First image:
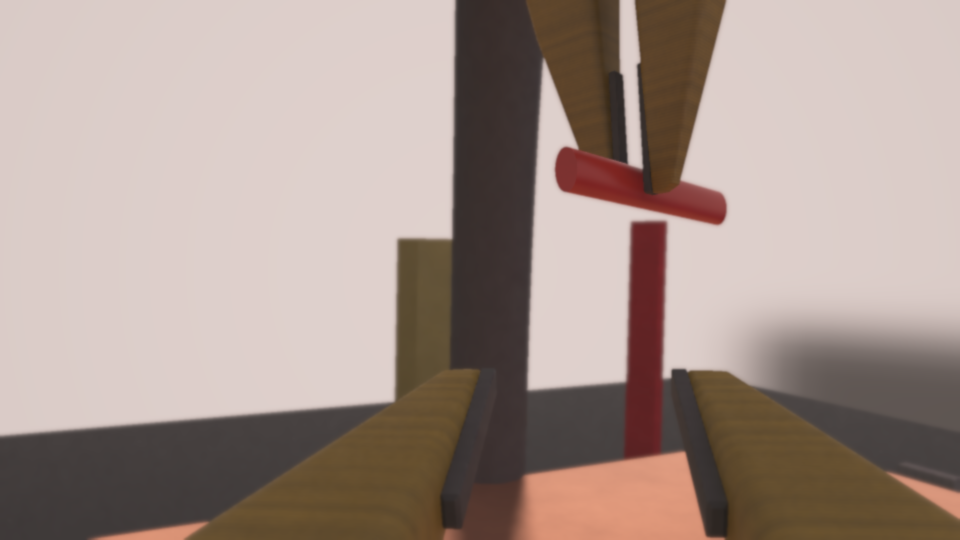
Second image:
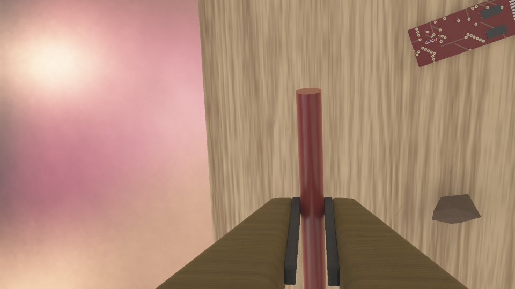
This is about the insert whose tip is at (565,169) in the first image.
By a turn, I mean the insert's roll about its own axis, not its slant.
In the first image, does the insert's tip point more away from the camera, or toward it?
toward
